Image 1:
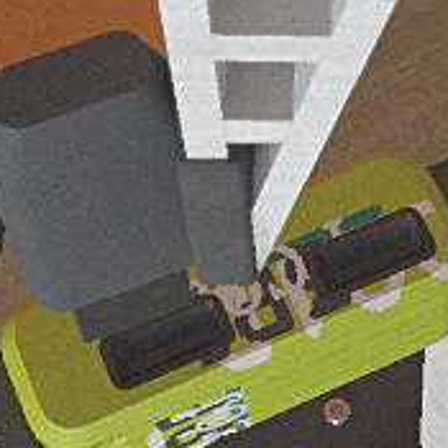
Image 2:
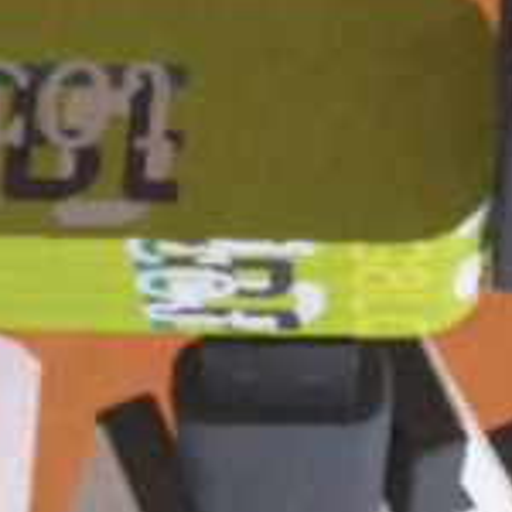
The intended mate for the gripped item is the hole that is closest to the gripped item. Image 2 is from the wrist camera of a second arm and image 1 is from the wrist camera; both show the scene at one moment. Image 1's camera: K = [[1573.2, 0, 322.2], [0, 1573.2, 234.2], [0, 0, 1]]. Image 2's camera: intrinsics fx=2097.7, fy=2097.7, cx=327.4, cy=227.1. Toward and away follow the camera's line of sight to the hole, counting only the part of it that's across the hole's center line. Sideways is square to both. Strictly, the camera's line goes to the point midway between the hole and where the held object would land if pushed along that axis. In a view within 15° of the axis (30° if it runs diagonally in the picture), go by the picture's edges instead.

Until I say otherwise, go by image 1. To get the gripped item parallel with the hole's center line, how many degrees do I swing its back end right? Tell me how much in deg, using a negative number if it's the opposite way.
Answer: -2.7

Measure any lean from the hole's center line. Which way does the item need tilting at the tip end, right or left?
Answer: Right

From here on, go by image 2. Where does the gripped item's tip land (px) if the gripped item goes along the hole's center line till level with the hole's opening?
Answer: [269, 250]

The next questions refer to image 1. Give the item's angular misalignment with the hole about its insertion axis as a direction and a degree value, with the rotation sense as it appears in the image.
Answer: clockwise 2.1 deg

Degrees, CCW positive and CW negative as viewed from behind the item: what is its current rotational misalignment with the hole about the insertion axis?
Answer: -2.1°

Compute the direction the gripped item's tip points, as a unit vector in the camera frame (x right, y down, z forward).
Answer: [0.01, 0.45, 0.89]

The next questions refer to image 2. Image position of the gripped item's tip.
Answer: [279, 319]

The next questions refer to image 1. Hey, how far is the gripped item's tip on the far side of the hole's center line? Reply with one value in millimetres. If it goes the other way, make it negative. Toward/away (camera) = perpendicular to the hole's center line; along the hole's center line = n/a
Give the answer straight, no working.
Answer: -0.1

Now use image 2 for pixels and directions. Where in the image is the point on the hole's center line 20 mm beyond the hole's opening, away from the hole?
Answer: [259, 361]

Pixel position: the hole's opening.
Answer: [240, 249]

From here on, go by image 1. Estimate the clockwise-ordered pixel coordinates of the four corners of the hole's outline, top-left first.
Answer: [105, 344], [210, 298], [228, 338], [122, 384]

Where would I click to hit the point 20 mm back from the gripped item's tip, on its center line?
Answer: [107, 217]

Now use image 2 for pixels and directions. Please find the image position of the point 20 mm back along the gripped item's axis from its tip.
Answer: [281, 417]

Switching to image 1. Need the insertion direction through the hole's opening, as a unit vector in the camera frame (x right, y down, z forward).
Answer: [0.05, 0.43, 0.90]

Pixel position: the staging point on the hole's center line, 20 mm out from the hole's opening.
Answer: [138, 266]

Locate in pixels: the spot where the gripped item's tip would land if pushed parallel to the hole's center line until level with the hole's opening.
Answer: [150, 349]

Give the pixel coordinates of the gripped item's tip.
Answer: [133, 306]

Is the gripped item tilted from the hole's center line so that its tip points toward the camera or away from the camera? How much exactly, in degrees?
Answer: Toward, 0.2 degrees

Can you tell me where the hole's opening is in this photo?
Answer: [167, 341]

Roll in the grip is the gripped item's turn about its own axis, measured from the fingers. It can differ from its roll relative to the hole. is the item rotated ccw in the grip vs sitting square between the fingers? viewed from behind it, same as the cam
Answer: yes

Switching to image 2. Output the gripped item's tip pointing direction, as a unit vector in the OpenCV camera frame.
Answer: [0.01, -0.45, -0.89]
